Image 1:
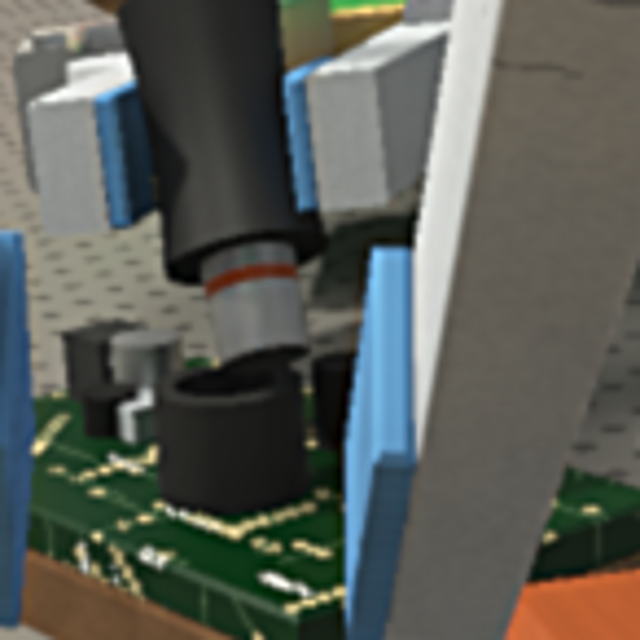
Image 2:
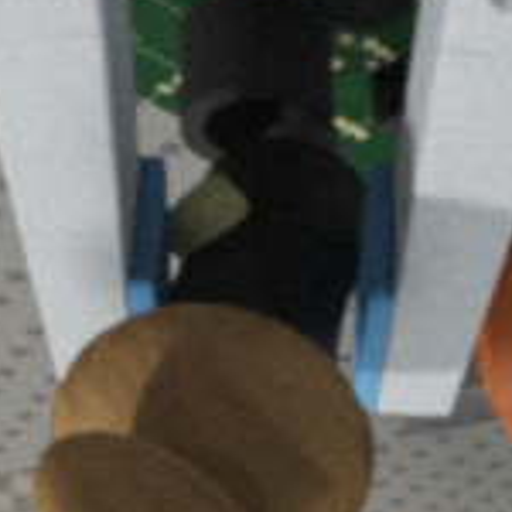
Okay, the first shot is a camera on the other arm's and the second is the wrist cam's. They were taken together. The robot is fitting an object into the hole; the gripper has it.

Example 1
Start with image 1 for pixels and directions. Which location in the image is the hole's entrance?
[226, 382]
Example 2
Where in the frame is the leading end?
[266, 358]
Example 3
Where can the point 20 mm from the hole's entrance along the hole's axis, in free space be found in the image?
[210, 181]
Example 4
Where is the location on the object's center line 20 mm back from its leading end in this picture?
[228, 165]
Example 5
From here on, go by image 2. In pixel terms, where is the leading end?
[304, 161]
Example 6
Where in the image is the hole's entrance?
[257, 129]
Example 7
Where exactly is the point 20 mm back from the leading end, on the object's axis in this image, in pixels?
[267, 275]
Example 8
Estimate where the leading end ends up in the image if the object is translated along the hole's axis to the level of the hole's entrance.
[303, 137]
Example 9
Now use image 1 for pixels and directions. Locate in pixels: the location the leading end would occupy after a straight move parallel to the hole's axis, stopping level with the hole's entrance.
[268, 385]
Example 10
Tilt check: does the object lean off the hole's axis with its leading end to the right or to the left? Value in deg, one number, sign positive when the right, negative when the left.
+6.4
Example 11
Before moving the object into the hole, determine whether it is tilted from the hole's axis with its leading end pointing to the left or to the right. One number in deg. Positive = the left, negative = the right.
-6.4
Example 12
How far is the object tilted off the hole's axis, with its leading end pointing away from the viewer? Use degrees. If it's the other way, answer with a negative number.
-29.7
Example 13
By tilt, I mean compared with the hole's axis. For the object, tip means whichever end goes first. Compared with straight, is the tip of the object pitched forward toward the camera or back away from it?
The tip is pitched forward toward the camera.
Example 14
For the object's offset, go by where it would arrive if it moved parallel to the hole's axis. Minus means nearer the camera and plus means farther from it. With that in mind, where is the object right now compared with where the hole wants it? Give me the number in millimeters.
-2.4 mm
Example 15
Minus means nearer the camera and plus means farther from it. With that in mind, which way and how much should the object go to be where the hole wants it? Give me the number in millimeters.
+2.4 mm
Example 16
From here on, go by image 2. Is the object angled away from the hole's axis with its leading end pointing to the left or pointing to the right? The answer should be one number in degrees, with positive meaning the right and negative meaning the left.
+10.8
